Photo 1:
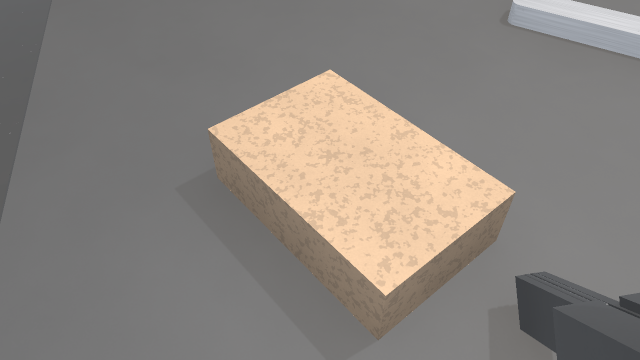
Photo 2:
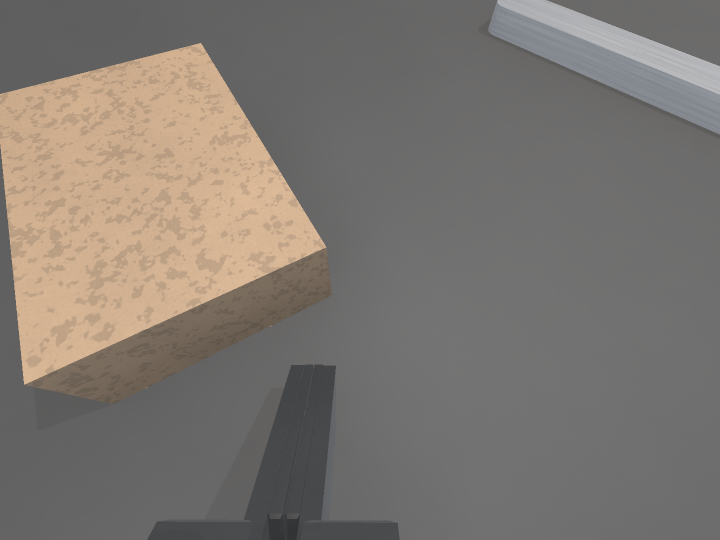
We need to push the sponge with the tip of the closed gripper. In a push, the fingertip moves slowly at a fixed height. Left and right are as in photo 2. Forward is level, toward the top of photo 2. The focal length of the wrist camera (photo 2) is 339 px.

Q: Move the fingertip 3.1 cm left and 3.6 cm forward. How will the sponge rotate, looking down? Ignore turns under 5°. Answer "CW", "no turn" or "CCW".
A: no turn
